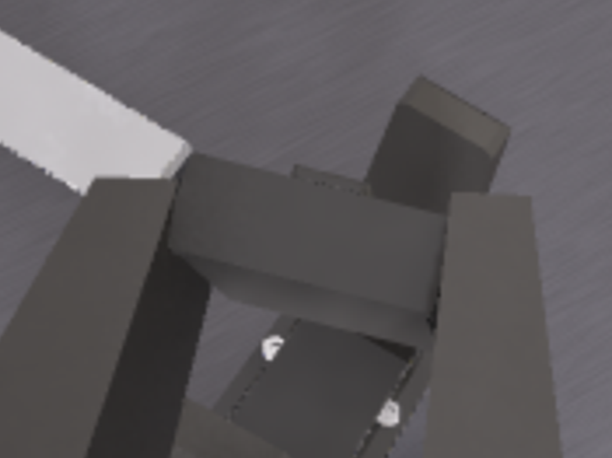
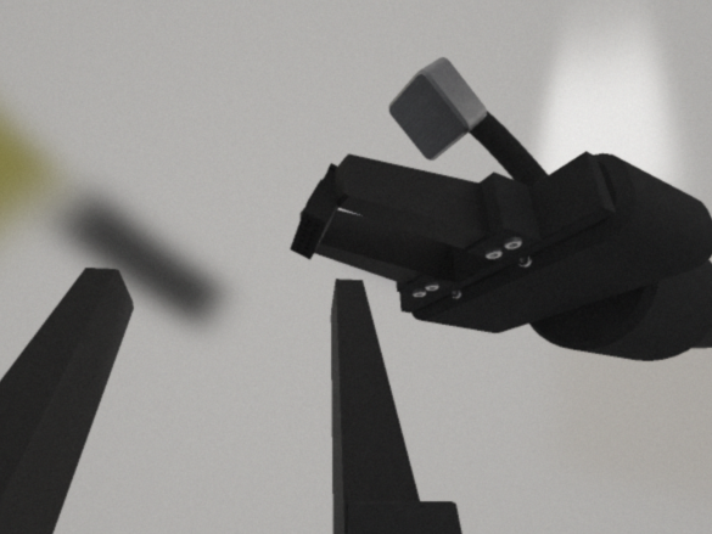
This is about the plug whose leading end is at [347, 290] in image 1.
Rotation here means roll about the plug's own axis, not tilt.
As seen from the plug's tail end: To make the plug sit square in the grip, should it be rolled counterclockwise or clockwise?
Counterclockwise

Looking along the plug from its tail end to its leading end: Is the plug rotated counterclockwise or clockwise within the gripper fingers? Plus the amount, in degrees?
12 degrees clockwise

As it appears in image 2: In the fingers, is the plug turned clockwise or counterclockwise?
Counterclockwise
